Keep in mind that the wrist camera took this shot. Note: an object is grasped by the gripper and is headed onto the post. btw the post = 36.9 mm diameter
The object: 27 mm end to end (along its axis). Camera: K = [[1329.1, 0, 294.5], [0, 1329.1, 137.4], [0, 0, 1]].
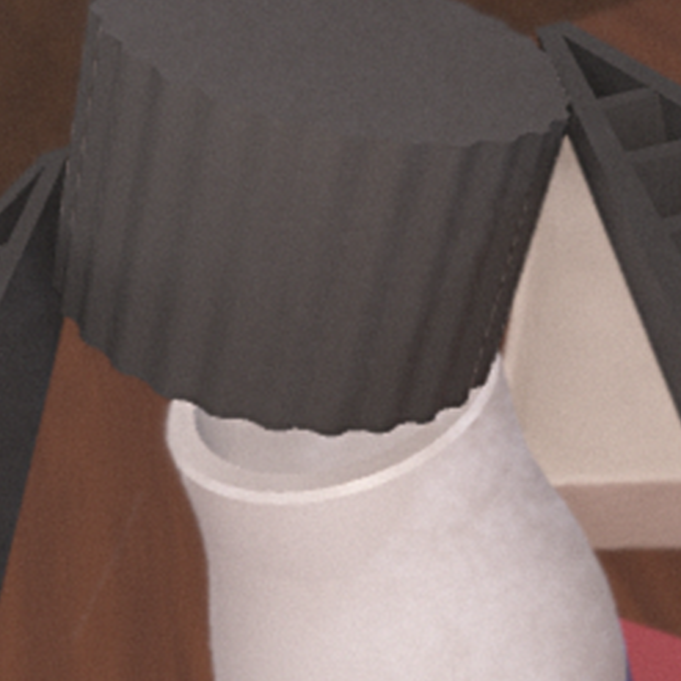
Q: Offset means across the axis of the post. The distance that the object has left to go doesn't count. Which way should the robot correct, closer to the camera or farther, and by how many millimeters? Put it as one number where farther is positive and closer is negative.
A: +7 mm
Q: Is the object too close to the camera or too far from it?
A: Too close
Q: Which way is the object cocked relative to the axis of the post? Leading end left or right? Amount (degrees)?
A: 27° left
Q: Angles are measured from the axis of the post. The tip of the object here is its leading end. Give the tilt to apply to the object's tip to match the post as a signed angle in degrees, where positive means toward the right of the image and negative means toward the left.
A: +27°
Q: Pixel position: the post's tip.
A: (328, 377)
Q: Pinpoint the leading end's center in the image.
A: (277, 293)
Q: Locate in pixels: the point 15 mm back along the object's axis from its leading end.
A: (308, 156)
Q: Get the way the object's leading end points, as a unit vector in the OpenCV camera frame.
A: [-0.20, 0.89, 0.40]
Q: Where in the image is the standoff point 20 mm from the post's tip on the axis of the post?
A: (277, 219)
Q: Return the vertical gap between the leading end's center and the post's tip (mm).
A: 16
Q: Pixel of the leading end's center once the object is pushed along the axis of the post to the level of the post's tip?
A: (320, 422)
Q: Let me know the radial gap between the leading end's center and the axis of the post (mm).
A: 8
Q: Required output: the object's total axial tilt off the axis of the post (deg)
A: 27
